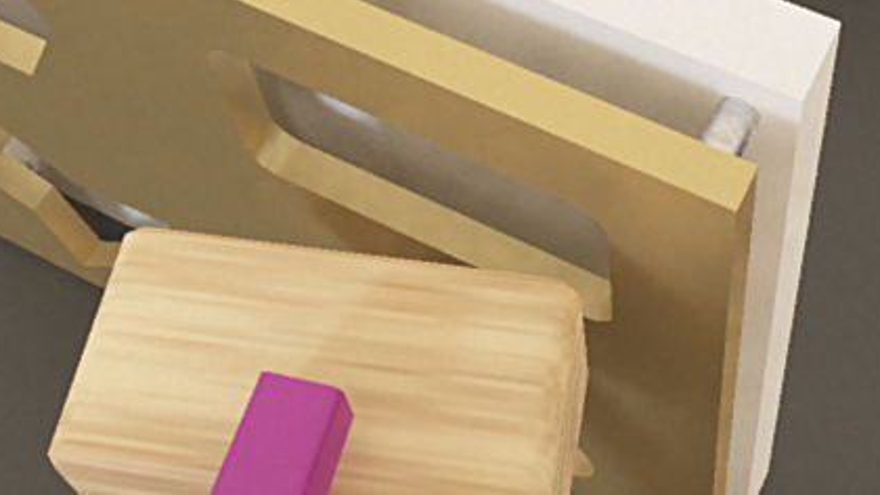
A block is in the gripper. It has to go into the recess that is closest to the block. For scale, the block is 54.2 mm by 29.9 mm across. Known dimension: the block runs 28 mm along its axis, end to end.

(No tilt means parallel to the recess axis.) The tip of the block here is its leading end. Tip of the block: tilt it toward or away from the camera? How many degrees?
Toward, 7°
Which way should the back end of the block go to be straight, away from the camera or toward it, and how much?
Away from the camera, 7 degrees.
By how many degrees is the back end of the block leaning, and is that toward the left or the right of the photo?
17°, toward the right.
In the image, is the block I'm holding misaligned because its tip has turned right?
No
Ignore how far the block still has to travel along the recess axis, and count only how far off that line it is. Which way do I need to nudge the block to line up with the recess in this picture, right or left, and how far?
Left, 2.7 mm
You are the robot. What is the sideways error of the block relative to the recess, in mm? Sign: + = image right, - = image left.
+2.7 mm
